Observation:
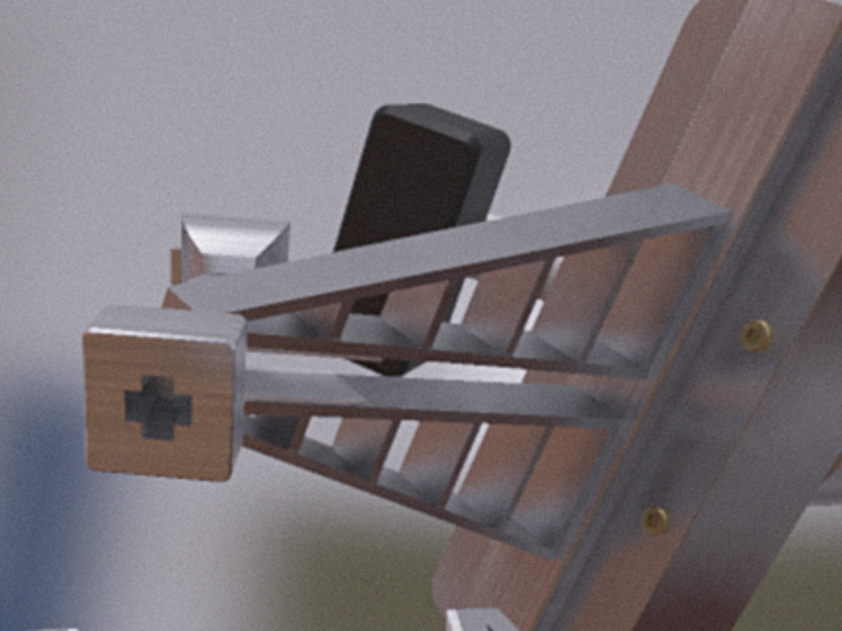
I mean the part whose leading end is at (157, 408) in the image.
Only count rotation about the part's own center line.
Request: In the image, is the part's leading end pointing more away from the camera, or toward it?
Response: toward
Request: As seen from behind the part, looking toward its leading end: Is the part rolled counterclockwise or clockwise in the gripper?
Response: clockwise
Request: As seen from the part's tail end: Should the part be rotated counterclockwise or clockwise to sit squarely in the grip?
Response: counterclockwise
